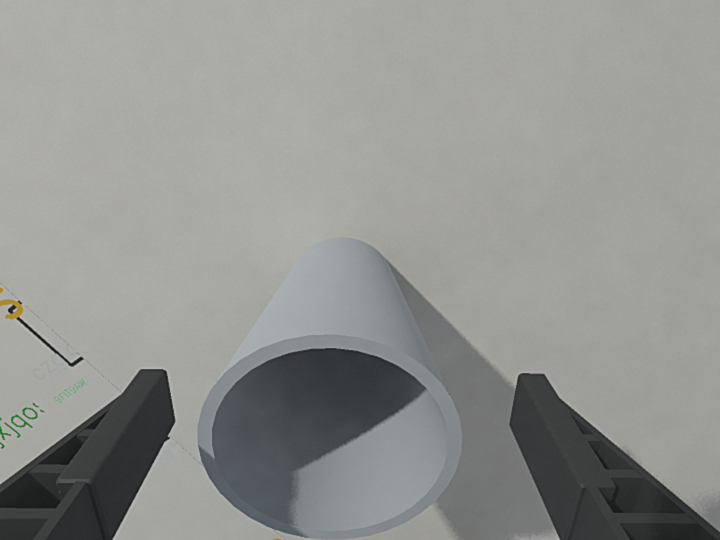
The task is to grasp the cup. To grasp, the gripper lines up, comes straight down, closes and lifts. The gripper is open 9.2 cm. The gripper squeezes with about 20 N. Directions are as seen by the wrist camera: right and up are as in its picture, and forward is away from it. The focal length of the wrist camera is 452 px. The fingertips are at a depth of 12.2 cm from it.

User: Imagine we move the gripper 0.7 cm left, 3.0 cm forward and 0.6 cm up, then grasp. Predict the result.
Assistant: It's held firmly, and lifts cleanly.

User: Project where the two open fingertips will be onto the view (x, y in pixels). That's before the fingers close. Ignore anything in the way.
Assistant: (188, 353) and (462, 356)

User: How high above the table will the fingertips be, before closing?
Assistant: 5.4 cm
